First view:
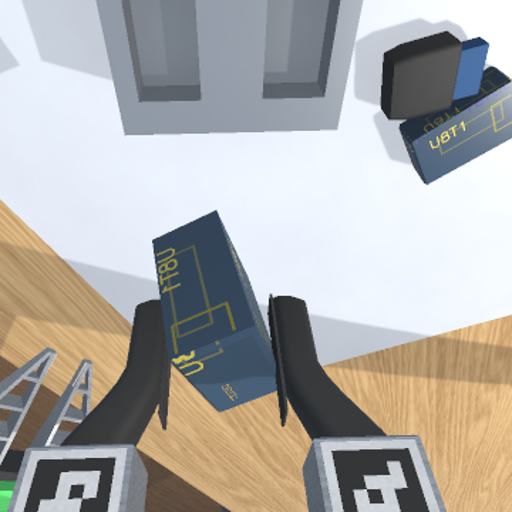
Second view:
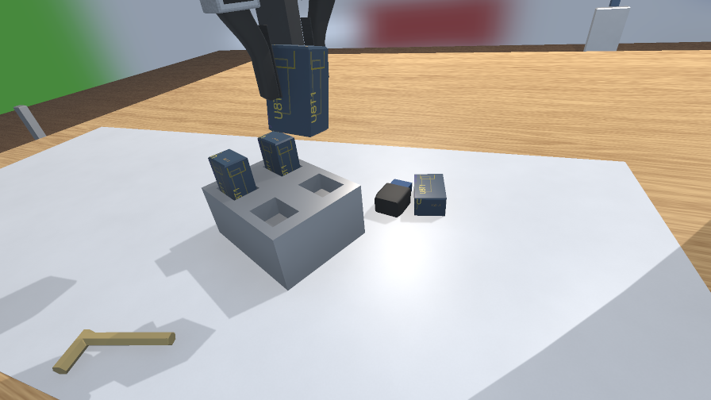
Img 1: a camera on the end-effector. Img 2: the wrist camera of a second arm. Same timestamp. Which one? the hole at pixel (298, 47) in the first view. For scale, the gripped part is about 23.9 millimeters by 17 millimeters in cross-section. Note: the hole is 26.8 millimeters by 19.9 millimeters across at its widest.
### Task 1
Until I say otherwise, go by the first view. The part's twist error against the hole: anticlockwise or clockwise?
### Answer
The twist error is anticlockwise.
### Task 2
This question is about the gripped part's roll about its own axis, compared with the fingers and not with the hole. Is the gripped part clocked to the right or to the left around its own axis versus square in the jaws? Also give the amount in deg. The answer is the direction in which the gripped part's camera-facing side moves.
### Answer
20 deg left
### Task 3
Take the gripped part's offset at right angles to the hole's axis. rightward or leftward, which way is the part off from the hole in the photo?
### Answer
leftward
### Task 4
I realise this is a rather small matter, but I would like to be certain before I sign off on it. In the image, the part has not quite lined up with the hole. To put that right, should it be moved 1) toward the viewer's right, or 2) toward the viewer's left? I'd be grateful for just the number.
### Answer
1
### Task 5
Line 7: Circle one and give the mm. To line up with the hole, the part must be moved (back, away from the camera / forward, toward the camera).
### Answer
Forward, toward the camera, 24 mm
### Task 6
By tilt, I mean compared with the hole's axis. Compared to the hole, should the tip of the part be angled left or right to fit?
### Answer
Right.
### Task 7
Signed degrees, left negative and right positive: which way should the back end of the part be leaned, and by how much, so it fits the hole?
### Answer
-10°
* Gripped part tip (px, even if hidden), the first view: [203, 257]
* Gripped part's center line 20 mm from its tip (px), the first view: [217, 312]
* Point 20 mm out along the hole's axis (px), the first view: [309, 71]
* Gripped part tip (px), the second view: [299, 130]
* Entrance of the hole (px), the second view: [320, 184]
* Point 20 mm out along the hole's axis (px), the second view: [316, 159]
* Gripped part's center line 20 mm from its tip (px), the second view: [297, 88]
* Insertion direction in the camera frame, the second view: [0.09, 0.83, 0.56]
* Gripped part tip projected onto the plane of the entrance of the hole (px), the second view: [316, 221]
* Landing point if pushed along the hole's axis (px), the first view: [205, 152]
